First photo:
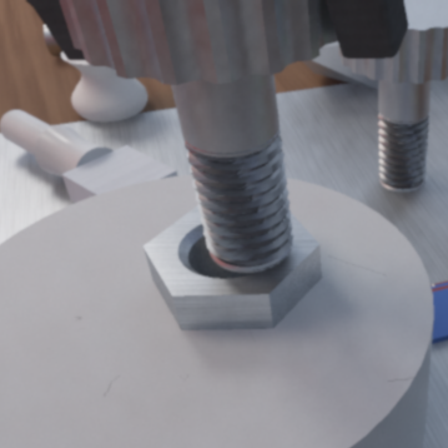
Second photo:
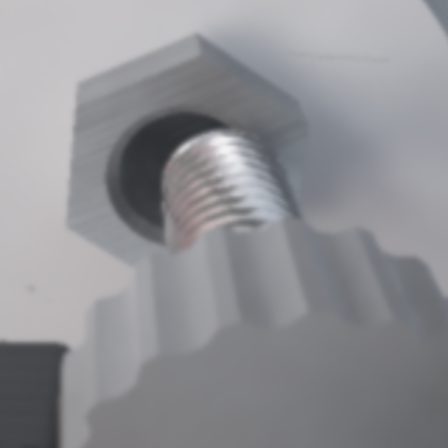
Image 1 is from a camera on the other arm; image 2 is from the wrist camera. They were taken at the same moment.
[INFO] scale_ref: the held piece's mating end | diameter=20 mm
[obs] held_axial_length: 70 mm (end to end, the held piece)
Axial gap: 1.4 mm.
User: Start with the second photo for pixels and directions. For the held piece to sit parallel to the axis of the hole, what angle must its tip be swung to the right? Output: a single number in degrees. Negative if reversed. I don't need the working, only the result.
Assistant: 0

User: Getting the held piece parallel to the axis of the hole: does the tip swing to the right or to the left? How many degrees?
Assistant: 0°

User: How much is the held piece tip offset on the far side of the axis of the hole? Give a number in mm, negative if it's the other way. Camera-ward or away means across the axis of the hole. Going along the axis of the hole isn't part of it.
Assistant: 1.2

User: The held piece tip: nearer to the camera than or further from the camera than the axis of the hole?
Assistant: Further

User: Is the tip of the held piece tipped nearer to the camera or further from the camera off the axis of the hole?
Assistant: Nearer

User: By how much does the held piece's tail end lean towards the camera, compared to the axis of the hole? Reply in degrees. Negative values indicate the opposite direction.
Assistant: -2

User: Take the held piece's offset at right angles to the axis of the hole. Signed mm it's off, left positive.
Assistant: -5.7 mm

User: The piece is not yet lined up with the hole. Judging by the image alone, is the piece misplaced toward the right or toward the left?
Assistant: Toward the right
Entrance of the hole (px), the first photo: [231, 245]
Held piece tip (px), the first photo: [251, 246]
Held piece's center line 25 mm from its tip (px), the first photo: [235, 153]
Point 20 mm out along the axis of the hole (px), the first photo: [219, 171]
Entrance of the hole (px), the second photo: [186, 178]
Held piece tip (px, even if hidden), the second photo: [223, 183]
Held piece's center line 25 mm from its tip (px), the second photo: [242, 270]
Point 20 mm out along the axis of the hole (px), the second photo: [194, 240]
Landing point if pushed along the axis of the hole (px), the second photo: [223, 179]
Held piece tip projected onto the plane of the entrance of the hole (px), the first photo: [252, 251]
